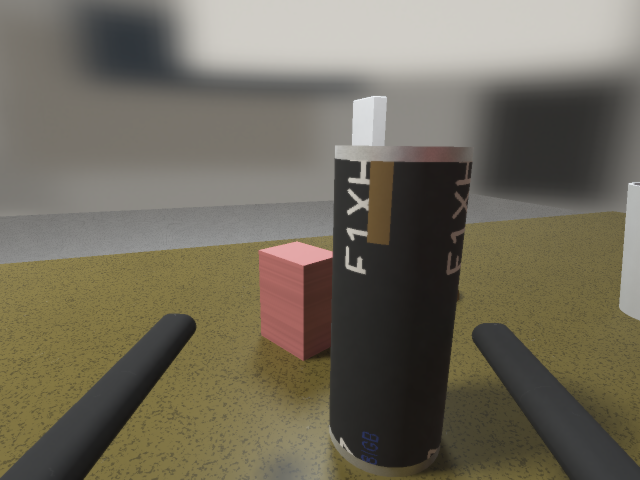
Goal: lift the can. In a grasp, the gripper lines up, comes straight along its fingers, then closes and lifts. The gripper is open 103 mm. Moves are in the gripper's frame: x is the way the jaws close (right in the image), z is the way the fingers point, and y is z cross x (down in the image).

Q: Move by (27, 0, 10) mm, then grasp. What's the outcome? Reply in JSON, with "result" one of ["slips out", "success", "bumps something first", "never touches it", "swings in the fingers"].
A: {"result": "slips out"}

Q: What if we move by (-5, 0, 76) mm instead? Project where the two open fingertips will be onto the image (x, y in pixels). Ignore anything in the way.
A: (236, 262) and (413, 267)

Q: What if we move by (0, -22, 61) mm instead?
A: (236, 232) and (433, 237)
